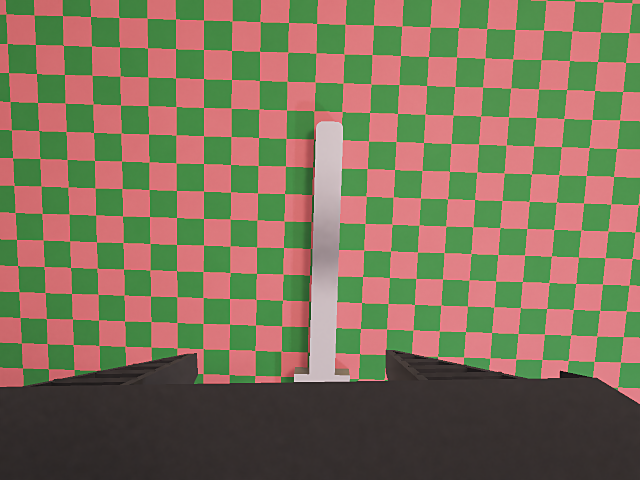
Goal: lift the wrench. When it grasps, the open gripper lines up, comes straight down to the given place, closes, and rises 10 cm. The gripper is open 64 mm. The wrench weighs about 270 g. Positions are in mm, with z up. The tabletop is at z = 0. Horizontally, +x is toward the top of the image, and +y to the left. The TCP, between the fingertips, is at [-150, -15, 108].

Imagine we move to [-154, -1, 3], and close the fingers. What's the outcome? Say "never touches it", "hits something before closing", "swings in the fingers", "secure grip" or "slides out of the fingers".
hits something before closing
